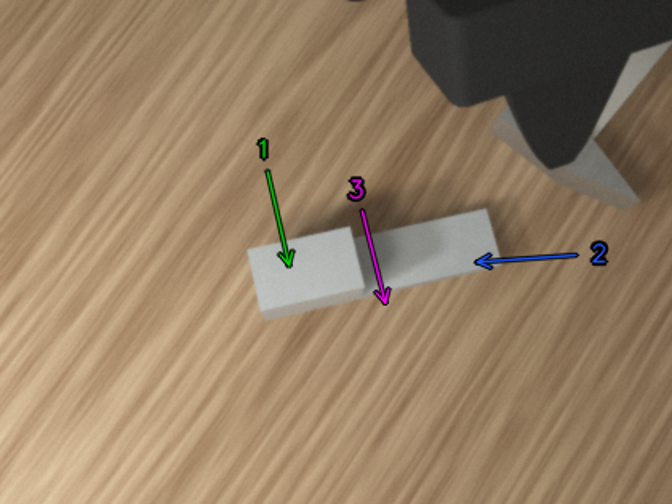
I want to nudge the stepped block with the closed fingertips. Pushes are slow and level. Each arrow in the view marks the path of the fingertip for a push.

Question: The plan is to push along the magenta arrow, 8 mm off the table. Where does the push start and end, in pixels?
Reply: From (362, 210) to (385, 302)

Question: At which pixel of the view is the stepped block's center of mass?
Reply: (341, 269)

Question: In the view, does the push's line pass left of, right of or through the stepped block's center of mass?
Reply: Right of it

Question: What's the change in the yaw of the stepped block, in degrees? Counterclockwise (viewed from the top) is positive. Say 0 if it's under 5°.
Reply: -40
